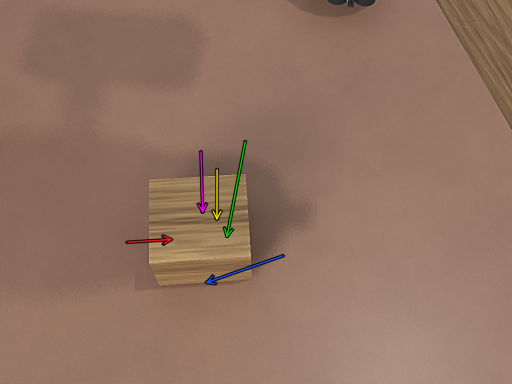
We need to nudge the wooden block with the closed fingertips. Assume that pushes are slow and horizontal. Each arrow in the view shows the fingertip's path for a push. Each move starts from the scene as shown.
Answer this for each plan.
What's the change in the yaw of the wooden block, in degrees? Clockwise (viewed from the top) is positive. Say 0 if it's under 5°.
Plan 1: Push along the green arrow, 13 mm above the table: 32
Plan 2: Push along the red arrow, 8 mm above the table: 0
